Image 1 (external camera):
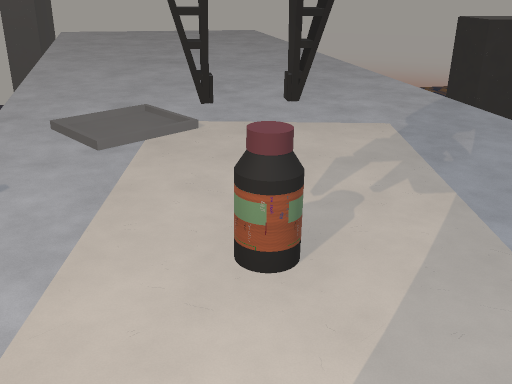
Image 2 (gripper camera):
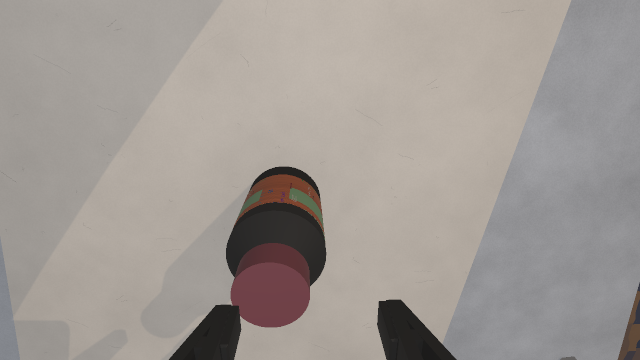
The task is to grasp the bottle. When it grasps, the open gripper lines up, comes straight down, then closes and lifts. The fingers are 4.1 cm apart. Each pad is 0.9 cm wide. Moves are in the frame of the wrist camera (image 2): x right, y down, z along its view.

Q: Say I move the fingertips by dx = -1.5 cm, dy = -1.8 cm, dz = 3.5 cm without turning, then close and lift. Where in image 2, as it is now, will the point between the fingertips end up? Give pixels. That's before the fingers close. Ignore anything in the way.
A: (275, 234)

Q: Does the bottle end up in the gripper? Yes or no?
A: No

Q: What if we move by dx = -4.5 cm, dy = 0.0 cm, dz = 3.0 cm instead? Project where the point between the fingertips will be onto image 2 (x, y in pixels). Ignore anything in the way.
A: (196, 283)

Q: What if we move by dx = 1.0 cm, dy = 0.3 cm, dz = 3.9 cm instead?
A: (336, 284)

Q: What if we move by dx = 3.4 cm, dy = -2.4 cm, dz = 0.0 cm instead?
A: (422, 234)
